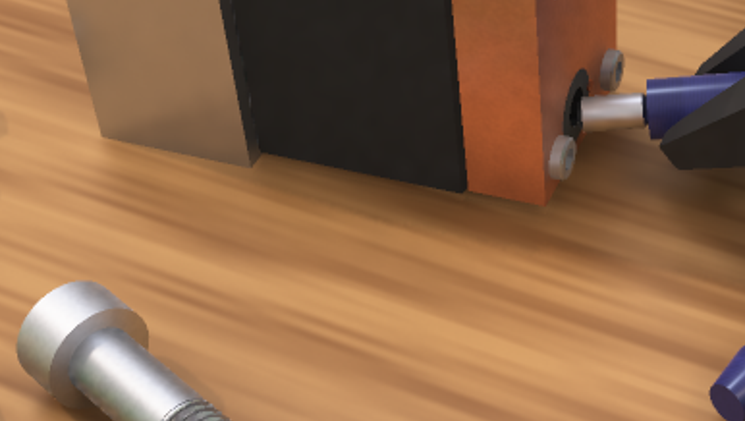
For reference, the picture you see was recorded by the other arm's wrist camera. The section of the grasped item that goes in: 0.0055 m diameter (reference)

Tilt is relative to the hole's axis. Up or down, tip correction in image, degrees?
Up 15°
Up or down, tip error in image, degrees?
Down 15°
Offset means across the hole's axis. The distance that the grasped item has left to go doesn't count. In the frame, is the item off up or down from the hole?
down
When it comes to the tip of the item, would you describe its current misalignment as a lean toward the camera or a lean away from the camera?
Toward
